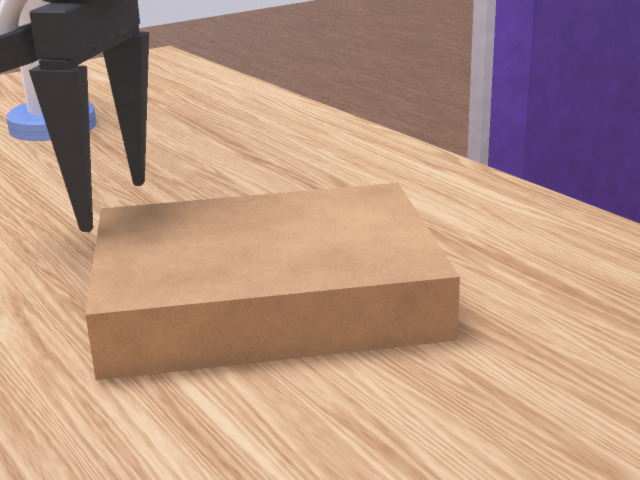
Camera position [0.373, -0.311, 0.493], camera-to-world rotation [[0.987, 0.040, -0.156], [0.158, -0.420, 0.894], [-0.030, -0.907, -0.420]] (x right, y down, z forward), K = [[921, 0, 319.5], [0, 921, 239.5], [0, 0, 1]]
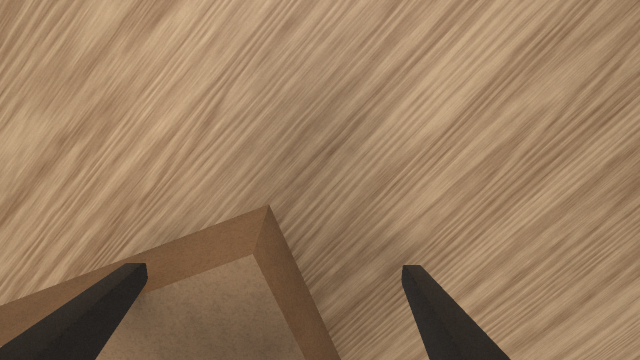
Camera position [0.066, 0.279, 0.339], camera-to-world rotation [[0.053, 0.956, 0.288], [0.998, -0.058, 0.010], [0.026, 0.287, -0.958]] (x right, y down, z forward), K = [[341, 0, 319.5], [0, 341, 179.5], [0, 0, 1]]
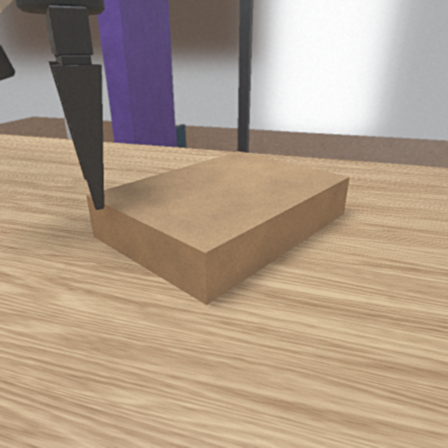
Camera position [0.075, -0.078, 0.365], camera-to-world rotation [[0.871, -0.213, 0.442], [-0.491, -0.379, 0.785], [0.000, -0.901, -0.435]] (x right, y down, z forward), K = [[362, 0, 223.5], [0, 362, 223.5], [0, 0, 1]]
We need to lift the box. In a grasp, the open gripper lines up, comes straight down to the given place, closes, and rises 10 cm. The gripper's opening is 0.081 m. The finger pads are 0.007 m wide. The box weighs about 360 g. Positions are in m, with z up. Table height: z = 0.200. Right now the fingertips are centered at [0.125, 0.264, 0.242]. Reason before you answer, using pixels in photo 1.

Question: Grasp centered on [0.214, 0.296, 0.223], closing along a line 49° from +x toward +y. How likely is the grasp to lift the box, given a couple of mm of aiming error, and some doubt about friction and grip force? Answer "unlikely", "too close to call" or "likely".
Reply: Open fingertips: [202, 234] and [291, 203]
Their height above the table: 0.023 m
Way in: a finger hits the box at [197, 207].
Answer: unlikely
